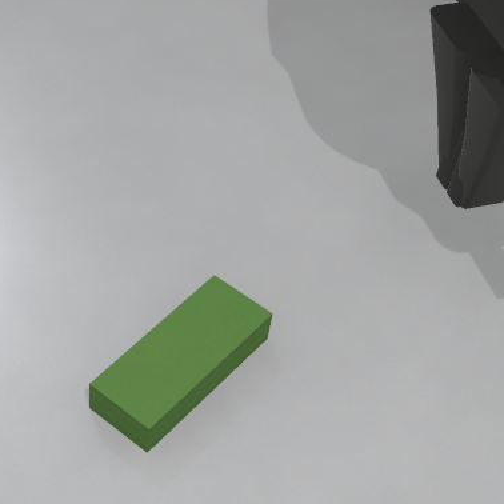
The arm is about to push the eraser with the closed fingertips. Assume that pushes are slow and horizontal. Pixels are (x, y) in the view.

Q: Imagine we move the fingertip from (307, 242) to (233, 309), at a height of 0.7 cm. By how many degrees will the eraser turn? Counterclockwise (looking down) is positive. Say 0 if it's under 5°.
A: 0
